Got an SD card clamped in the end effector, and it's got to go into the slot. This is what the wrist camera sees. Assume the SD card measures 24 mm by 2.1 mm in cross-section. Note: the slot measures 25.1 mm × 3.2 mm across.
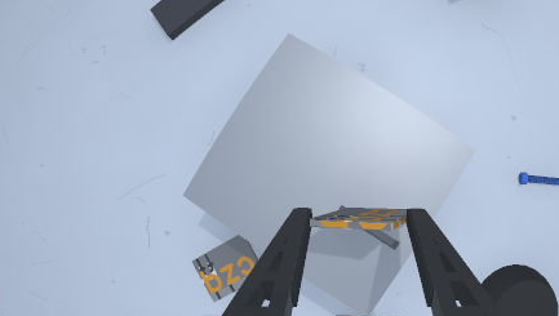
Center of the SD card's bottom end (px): [380, 211]
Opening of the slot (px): [368, 227]
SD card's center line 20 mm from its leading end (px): [362, 219]
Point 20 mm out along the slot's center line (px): [371, 232]
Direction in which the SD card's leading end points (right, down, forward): [0.35, -0.12, 0.93]
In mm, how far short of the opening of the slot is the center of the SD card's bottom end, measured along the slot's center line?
Unclear when looking along the axis: about 0 to 15 mm. A side view would help.
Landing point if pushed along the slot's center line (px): [379, 210]
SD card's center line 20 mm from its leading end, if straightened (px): [386, 213]
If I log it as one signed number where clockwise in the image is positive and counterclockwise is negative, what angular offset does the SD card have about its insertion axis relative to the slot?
-33°
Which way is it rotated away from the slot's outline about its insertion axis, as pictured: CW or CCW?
CCW
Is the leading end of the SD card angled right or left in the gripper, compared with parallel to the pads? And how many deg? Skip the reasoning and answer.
20° right
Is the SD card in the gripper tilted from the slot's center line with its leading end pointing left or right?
Right
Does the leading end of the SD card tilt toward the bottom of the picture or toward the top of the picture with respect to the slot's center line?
Up
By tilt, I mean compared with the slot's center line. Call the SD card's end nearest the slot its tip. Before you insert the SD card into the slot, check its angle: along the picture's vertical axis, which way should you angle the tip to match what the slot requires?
Down
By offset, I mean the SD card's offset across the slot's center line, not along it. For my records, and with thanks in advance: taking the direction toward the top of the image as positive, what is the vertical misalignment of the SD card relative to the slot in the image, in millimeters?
+6.1 mm
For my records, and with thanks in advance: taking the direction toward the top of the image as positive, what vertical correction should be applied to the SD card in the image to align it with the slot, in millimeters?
-6.1 mm
